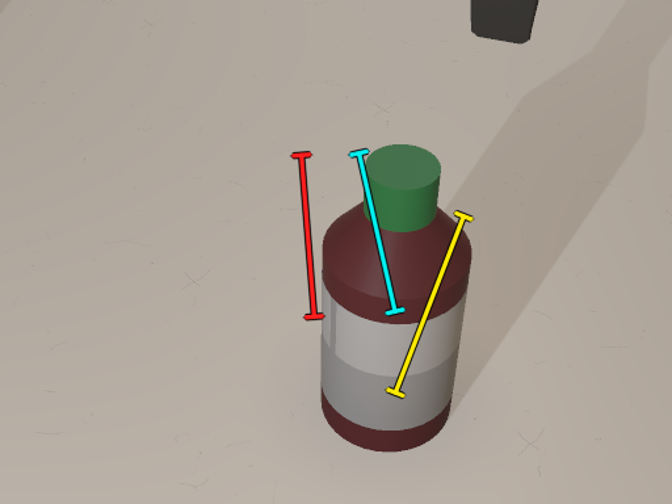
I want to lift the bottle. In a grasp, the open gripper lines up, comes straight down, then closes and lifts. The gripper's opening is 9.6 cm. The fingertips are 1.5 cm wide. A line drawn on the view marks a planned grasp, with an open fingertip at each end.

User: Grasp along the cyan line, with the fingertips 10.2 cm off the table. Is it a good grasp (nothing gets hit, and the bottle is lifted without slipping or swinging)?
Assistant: Yes
